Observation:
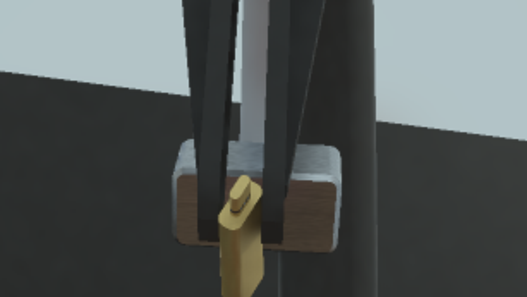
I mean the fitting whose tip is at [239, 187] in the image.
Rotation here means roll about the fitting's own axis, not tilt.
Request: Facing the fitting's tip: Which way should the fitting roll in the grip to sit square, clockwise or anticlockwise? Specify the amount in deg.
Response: anticlockwise, 28.3°
